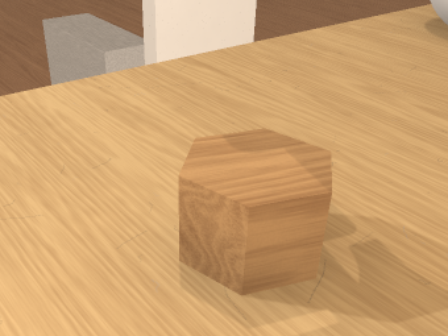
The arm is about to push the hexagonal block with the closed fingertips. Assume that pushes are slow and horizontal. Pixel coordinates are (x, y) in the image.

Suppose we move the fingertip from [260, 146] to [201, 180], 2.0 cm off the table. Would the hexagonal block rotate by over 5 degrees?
Yes.

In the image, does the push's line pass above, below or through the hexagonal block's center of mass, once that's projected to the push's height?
Above it

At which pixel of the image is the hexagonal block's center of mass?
[254, 206]

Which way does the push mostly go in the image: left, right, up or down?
left
